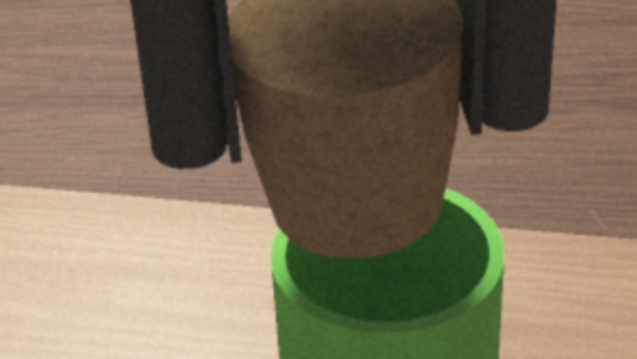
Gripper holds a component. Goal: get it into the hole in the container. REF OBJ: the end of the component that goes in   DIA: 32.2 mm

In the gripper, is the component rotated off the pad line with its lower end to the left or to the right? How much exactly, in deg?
2° right

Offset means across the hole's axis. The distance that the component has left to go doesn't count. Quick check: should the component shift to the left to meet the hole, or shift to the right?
It should shift to the right.

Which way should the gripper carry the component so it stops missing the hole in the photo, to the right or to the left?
It should carry it to the right.

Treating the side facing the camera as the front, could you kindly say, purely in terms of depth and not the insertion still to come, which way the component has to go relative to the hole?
Toward the front

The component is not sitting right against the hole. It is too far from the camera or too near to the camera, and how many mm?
Too far from the camera, by 3 mm.

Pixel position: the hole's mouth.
[387, 251]

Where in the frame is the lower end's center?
[357, 201]

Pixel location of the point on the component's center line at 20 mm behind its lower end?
[348, 96]

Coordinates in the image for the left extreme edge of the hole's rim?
[285, 254]

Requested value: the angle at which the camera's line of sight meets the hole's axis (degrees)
49

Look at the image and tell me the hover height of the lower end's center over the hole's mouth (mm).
8

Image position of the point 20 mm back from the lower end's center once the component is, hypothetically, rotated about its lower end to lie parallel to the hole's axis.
[354, 96]

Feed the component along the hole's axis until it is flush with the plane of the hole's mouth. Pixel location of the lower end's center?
[358, 240]

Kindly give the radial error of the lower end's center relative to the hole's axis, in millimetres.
5
